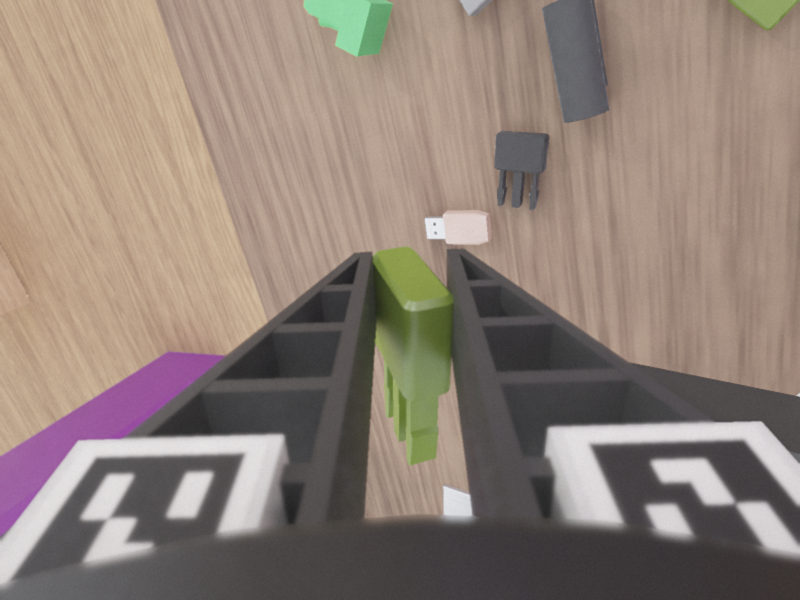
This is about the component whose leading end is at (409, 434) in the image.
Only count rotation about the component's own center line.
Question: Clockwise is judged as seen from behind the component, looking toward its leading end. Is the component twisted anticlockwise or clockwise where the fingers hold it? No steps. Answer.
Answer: Anticlockwise

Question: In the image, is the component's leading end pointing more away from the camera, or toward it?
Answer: Away

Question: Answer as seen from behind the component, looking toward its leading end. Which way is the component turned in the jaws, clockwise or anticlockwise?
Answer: Anticlockwise

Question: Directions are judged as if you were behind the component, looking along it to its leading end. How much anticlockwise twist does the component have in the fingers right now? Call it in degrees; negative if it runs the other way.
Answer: 19

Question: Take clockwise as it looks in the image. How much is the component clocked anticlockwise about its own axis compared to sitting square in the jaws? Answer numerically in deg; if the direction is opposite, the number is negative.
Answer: 19
